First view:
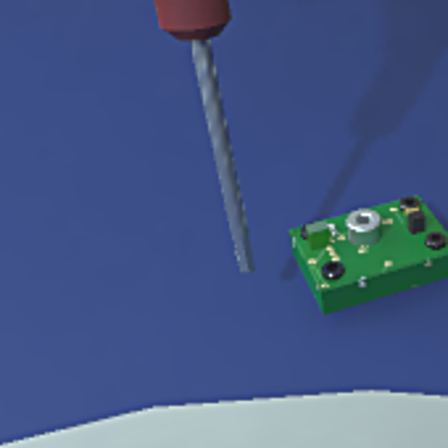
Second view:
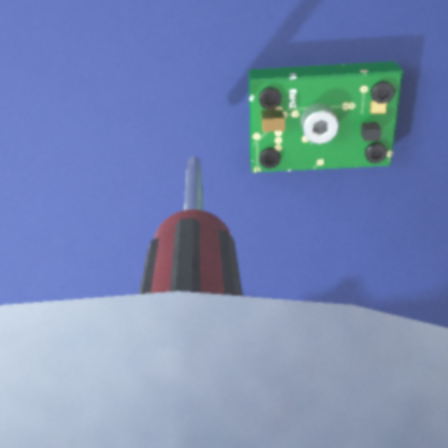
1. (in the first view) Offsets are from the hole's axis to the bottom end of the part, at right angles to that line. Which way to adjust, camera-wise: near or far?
Far.
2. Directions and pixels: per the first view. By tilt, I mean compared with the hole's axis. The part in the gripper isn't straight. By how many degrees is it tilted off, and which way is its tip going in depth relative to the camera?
12°, tip toward the camera
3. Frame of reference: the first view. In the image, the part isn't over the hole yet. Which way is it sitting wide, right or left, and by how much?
Left, 33.7 mm
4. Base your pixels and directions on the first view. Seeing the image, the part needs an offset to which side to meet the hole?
The right
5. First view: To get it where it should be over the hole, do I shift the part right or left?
right
